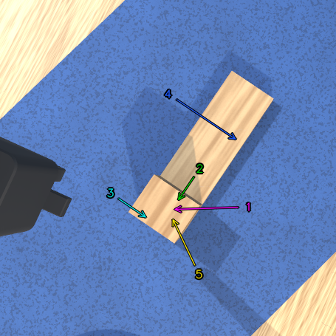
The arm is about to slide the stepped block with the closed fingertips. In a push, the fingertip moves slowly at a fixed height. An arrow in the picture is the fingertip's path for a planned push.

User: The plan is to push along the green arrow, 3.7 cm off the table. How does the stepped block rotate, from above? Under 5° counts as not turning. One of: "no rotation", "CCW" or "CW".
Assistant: no rotation
